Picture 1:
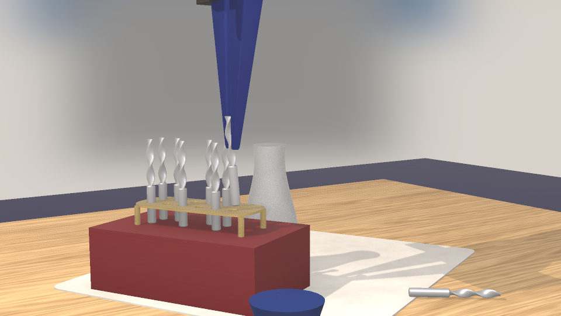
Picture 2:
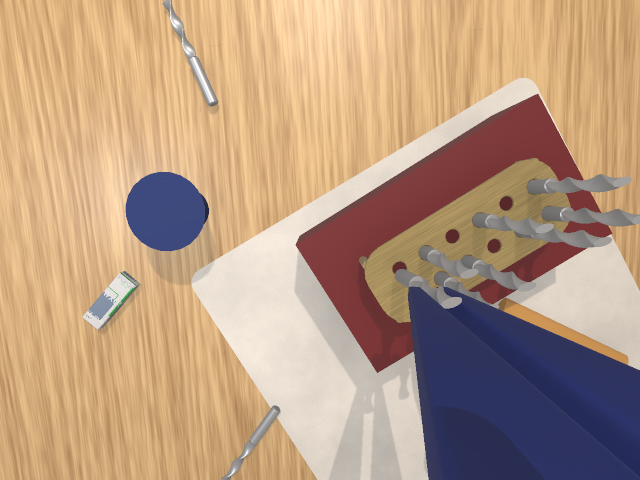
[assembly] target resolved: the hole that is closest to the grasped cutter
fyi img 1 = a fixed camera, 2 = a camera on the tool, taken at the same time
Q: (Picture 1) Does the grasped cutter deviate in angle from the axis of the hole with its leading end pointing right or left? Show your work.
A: Leading end at [236, 205]
50 mm back along its center line: [230, 146]
If it were straight, that would be at [235, 145]
The difference has a component of 4.6 px left
At about 1.21 px/mm, that's 4.6 / 1.21 = 3.8 mm
Its tail end leans asin(3.8 / 50) = 4° that way, so its leading end points right
=> Right
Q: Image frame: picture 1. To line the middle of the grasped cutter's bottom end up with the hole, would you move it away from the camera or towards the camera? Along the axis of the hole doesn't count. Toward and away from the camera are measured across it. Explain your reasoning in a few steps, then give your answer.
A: Picture 1: leading end at [236, 205], hole at [233, 210]
Picture 2: leading end at [401, 275], hole at [399, 268]
Let g be the gap along the axis, d the offset away from picture 1's camera, and s the offset to the right in picture 1
s ≈ 2.6 mm
In picture 1 it looks 4.2 mm out along the axis: 0.98 g + 0.19 d = 4.2
In picture 2 it looks 2.9 mm out along the axis: 0.29 g + 0.93 d + 0.23 s = 2.9
Solving: g = 4.1 mm, d = 1.2 mm
=> Towards
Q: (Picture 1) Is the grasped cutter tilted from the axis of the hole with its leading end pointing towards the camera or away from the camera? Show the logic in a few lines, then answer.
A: If it were straight, the grasped cutter would be seen about 79° from end-on
It's seen about 77° from end-on
Its tail end leans 79 - 77 = 2° towards the camera, so its leading end points away from the camera
=> Away
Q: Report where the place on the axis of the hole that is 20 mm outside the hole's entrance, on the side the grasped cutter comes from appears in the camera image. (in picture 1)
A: [232, 186]
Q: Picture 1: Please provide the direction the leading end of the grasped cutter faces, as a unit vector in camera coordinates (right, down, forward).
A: [0.08, 0.98, 0.18]
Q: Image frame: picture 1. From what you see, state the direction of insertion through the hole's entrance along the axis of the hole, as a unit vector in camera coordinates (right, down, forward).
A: [0.01, 0.99, 0.12]
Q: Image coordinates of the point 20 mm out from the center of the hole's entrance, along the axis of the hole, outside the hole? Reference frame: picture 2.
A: [409, 276]
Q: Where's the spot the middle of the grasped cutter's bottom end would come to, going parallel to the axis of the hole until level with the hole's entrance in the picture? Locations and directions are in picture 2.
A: [399, 274]
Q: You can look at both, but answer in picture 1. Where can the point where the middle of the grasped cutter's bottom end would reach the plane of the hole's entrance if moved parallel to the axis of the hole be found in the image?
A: [236, 209]
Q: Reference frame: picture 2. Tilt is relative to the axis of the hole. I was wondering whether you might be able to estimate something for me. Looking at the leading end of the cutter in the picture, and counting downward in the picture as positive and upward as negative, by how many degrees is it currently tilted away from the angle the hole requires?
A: +5°
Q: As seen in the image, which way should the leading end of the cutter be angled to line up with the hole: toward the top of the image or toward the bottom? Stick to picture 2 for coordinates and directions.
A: top
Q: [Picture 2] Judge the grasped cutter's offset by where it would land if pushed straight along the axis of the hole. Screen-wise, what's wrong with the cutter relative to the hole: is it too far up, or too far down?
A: It's too far down on the screen.
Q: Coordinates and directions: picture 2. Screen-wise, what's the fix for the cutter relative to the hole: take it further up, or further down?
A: Take it further up on the screen.
